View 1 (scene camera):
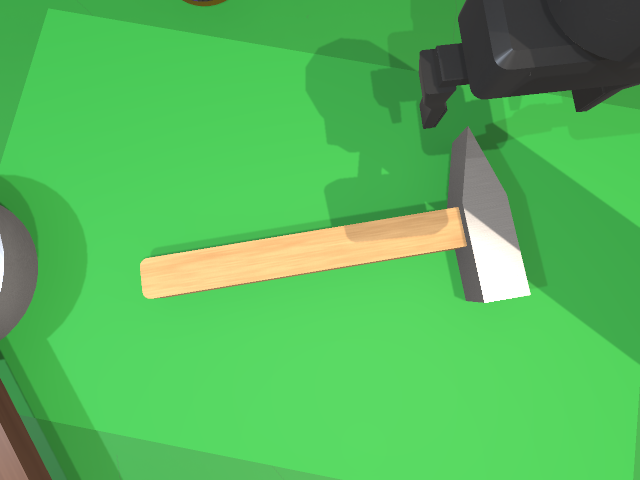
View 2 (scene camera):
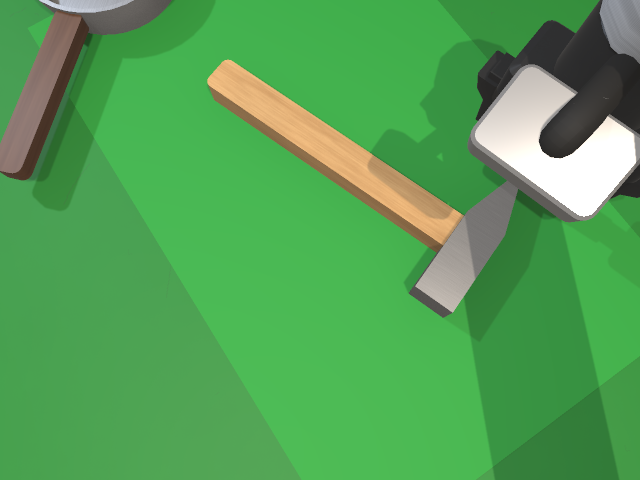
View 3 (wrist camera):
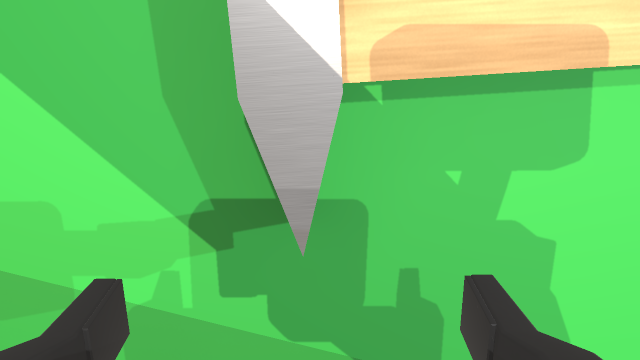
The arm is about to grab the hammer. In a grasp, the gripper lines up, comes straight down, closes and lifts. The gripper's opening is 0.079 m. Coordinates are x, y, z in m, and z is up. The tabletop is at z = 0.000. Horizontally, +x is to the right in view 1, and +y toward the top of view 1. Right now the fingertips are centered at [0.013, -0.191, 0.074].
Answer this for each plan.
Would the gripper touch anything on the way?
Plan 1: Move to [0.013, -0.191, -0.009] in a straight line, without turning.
Yes
